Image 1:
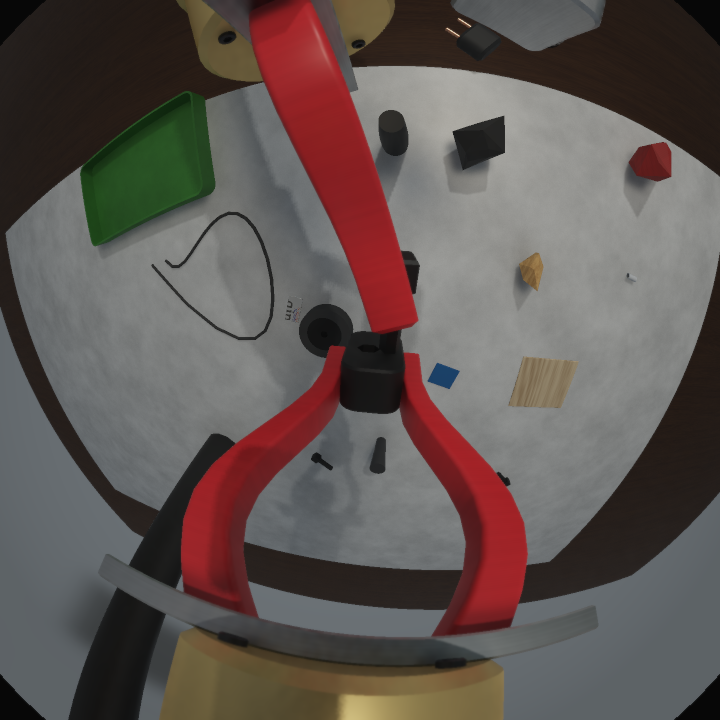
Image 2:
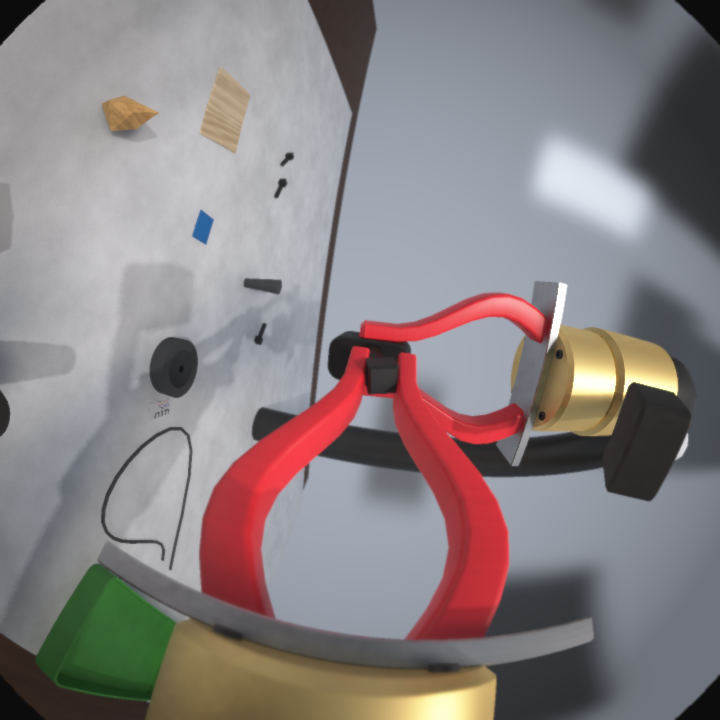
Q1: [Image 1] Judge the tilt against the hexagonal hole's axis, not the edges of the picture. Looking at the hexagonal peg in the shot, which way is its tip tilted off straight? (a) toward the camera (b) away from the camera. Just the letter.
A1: b
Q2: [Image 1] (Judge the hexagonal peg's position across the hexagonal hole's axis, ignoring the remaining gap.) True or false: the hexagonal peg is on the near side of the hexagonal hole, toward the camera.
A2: True
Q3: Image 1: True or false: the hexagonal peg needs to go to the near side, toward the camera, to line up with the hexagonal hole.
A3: False
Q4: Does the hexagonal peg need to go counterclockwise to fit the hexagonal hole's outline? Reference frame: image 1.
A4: No
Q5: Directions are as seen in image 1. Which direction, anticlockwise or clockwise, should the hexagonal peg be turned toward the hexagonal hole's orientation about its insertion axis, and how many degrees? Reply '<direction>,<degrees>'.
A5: clockwise,6.9
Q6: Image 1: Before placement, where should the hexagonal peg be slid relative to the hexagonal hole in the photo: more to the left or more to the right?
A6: It should be slid more to the left.
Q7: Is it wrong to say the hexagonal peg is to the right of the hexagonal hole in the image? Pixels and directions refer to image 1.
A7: No
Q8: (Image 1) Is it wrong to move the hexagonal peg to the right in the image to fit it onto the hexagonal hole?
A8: Yes
